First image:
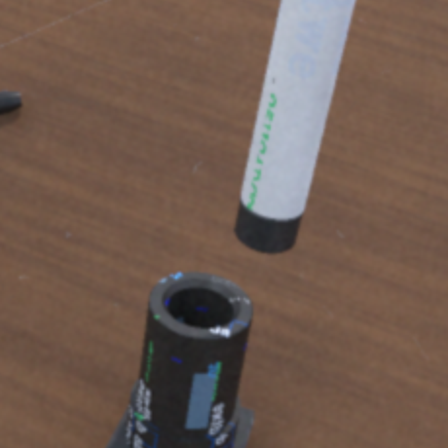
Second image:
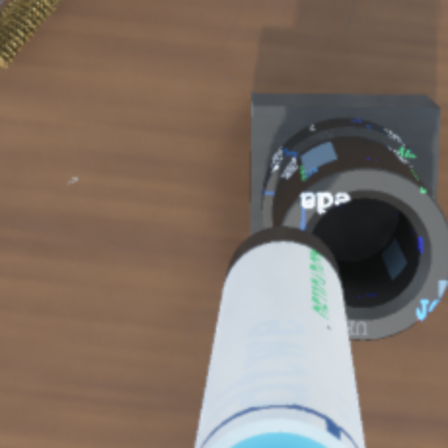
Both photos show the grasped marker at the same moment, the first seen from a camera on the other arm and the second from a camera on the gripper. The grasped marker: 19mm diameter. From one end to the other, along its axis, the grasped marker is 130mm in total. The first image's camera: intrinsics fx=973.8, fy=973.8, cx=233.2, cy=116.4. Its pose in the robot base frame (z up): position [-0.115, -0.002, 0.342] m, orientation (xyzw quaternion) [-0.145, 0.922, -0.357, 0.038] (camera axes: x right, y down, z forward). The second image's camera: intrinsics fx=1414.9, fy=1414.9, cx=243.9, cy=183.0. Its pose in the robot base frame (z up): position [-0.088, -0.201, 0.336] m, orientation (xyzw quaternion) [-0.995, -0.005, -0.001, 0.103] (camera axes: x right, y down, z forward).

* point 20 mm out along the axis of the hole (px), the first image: x=209, y=251
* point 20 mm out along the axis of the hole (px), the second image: x=374, y=281
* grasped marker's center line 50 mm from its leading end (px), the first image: x=298, y=88
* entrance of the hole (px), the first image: x=201, y=303
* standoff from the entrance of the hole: 33 mm
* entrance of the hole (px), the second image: x=364, y=255

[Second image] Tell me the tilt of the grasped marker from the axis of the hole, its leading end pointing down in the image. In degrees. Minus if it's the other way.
0.0
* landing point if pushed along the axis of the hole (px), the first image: x=248, y=323
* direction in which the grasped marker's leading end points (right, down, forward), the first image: [-0.17, 0.88, 0.45]
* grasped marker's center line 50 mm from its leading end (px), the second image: x=281, y=372
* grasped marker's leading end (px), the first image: x=264, y=237
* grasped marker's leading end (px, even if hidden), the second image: x=282, y=280

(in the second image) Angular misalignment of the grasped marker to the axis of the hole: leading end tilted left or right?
right

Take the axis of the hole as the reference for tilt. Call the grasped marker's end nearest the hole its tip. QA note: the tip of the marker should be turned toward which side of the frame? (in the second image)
Left
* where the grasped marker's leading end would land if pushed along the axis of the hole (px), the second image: x=278, y=237

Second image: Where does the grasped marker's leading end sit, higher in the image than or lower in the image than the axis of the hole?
higher

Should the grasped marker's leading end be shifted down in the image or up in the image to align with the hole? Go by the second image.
down

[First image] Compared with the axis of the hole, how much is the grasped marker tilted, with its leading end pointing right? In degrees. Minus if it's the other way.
-1.7
